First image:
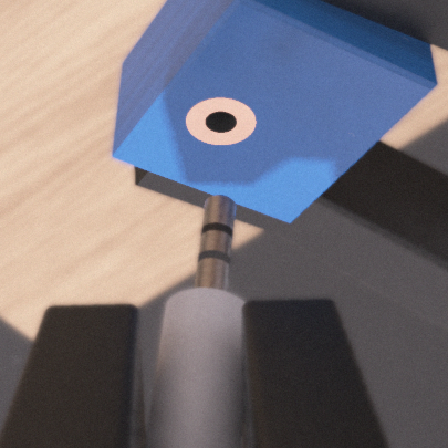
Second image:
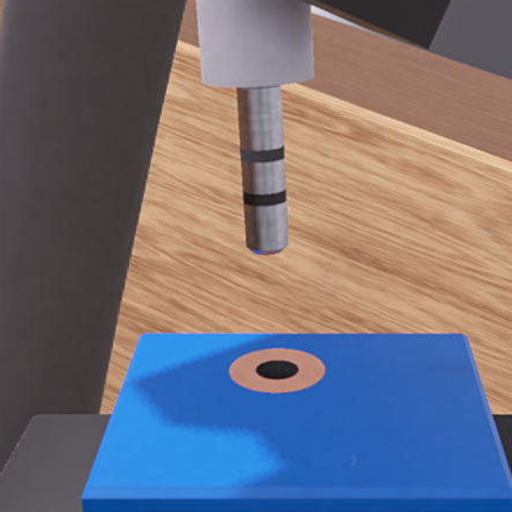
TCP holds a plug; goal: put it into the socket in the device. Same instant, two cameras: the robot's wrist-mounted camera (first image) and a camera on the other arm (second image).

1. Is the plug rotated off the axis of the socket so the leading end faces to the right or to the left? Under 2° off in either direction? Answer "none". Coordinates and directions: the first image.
right

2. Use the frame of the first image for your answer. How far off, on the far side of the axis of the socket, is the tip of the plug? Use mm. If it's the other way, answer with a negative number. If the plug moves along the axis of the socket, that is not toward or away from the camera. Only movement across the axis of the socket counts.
0.8

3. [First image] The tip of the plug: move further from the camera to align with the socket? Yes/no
no

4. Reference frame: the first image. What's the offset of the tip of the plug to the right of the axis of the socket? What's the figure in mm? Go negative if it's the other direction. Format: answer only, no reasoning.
0.1
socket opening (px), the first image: (220, 121)
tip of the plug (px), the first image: (220, 201)
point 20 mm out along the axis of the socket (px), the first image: (218, 265)
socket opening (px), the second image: (277, 370)
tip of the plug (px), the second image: (267, 250)
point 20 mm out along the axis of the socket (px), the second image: (274, 143)
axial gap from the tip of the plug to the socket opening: 11.1 mm
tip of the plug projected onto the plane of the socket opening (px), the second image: (269, 372)
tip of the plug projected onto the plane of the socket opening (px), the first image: (221, 126)

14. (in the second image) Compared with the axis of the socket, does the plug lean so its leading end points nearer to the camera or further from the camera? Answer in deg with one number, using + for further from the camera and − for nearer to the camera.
-4

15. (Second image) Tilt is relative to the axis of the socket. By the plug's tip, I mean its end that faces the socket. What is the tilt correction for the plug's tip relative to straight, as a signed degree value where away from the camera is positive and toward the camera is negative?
+4°
